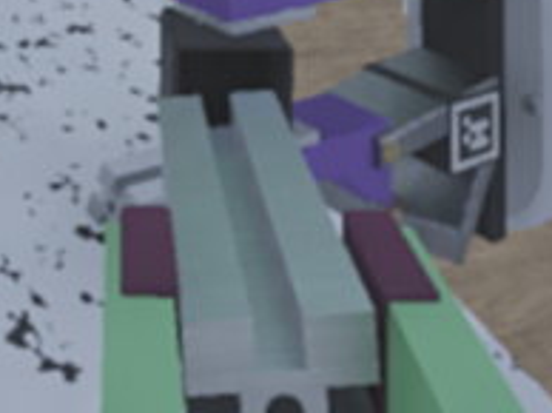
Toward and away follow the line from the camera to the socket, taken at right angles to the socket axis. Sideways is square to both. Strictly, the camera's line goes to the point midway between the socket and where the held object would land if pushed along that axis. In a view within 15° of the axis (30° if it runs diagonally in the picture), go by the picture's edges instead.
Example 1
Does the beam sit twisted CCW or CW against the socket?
It sits twisted 5° CCW.
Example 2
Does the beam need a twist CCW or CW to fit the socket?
It needs a 5° twist CW.
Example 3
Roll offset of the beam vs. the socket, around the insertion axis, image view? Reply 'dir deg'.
ccw 5
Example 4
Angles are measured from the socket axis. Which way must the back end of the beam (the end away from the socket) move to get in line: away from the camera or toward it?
Away from the camera
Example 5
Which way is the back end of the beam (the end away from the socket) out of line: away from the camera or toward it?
Toward it
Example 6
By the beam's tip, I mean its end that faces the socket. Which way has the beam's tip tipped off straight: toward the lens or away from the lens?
Away from the lens, by 3°.
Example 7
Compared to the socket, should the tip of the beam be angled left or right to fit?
Left.
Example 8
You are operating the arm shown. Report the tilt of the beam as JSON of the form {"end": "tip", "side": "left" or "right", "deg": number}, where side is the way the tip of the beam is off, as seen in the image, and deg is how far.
{"end": "tip", "side": "right", "deg": 2}
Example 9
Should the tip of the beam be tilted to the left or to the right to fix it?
The tip should be tilted to the left.
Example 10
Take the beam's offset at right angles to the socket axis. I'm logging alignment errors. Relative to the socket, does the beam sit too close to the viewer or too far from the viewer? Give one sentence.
It sits too close to the viewer.
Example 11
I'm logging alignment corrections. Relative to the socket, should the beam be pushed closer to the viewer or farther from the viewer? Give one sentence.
It should be pushed farther from the viewer.
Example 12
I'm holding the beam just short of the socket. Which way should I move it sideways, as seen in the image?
Right.
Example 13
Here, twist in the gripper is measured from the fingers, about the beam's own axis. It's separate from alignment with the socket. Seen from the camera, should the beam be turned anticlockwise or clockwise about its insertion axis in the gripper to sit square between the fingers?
Clockwise
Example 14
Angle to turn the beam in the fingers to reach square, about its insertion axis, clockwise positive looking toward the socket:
+5°
